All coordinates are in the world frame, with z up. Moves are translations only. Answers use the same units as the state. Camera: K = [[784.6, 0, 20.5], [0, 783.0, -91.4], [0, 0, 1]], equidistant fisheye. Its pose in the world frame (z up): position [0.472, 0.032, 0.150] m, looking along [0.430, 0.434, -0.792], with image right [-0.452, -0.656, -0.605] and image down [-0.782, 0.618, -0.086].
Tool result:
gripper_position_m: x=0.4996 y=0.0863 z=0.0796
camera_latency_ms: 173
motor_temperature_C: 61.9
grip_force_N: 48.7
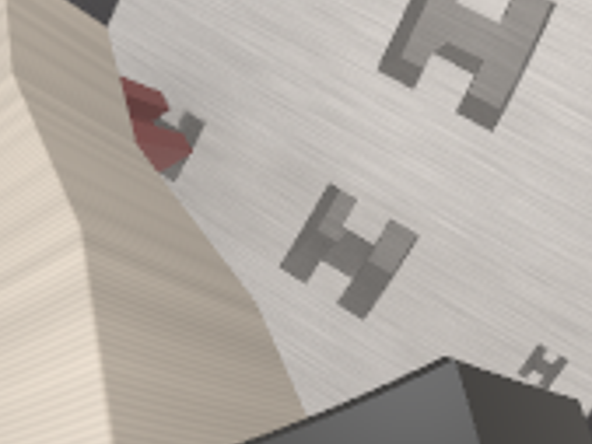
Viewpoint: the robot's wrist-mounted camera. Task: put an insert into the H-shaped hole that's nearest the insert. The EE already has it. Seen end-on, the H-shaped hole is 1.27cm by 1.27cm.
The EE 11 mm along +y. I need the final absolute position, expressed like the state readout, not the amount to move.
x=0.4996 y=0.0973 z=0.0796

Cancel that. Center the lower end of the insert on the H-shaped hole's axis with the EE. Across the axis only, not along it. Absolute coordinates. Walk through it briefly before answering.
Now at x=0.4996 y=0.0863 z=0.0796
Move by x=0.0000 y=0.0001 z=0.0000
x: 0.4996 + 0.0000 = 0.4996
y: 0.0863 + 0.0001 = 0.0864
z: 0.0796 + 0.0000 = 0.0796
Final answer: x=0.4996 y=0.0864 z=0.0796
